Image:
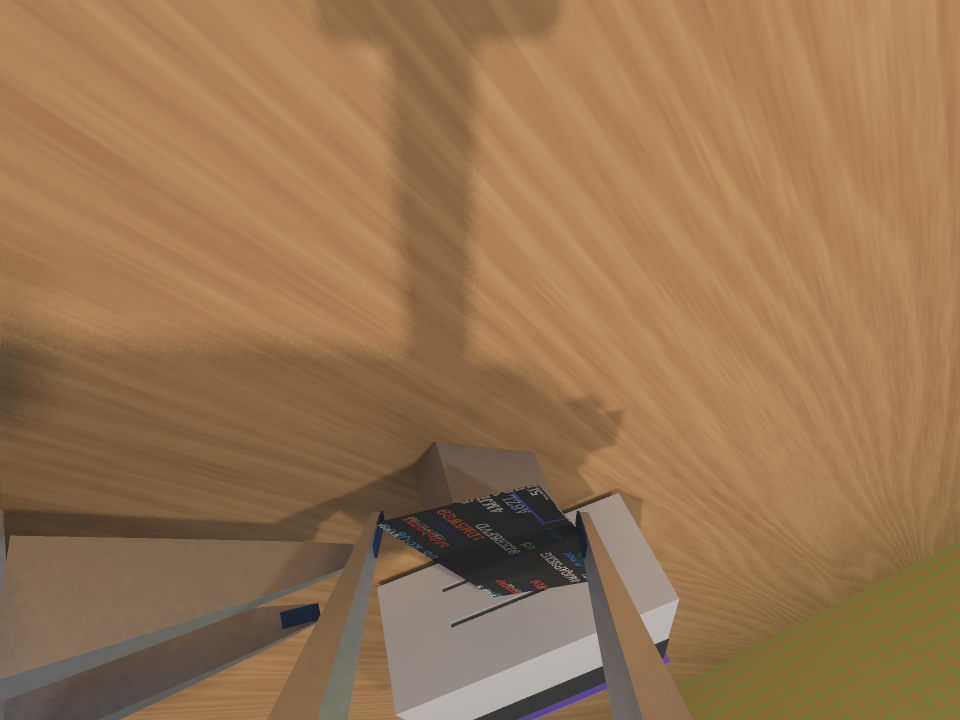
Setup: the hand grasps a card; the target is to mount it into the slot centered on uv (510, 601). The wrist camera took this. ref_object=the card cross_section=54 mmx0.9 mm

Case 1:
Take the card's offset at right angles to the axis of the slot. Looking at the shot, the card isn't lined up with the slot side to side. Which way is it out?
Right

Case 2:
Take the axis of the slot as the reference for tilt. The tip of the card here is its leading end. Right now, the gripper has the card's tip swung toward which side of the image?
Right

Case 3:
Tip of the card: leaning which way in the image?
Right

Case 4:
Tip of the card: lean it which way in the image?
Left

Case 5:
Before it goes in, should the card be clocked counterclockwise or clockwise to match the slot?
counterclockwise

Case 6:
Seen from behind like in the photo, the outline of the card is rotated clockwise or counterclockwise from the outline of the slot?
clockwise
